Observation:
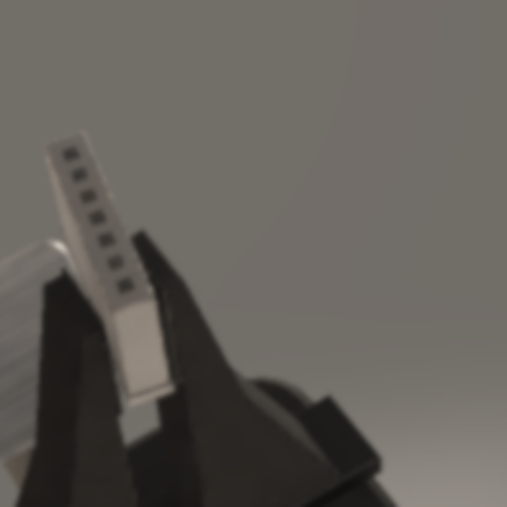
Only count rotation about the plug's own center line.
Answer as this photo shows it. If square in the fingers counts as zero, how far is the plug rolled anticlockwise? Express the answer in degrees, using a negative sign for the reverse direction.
-12
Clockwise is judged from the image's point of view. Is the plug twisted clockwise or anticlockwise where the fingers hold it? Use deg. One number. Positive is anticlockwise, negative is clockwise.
-12
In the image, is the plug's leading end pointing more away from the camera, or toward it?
Toward
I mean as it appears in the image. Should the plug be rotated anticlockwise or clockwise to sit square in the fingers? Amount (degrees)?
12° anticlockwise
